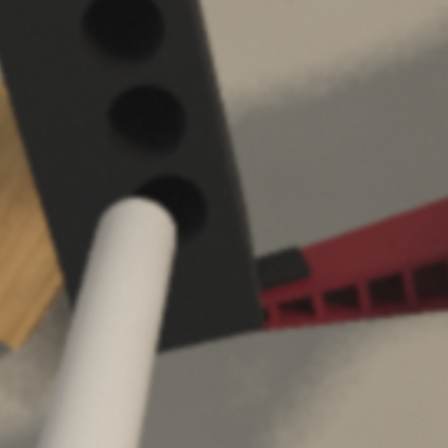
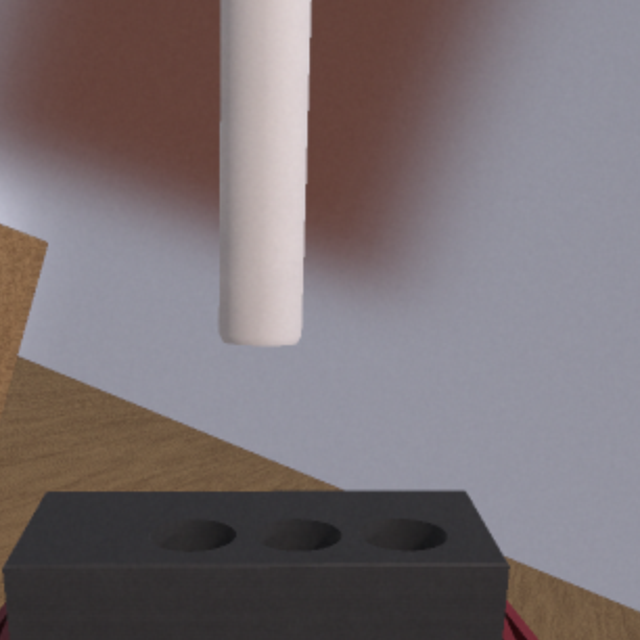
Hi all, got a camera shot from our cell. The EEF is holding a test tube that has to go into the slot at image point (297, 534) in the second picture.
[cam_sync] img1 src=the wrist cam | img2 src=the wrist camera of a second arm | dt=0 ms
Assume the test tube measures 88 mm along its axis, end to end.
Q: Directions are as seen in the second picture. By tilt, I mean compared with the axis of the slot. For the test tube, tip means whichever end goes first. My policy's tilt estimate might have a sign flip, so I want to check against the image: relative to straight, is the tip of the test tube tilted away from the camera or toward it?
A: The tip is tilted toward the camera.
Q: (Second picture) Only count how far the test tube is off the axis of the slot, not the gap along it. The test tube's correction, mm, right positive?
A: 5 mm
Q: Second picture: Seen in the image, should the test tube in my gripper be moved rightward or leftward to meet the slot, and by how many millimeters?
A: Rightward, 5 mm
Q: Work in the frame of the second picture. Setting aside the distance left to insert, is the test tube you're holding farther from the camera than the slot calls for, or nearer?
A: Farther
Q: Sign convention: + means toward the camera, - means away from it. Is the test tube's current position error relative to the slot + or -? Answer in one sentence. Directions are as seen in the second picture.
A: The error is -.
